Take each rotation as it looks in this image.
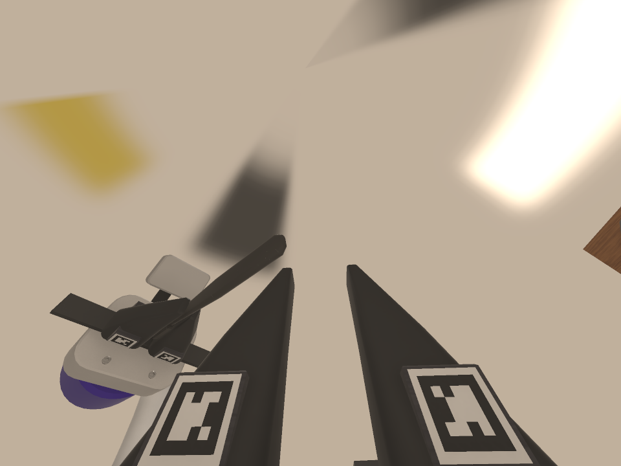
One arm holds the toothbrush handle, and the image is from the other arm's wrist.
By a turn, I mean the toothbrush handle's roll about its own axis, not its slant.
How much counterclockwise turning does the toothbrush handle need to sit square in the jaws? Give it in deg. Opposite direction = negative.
-18
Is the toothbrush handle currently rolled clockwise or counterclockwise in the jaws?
counterclockwise
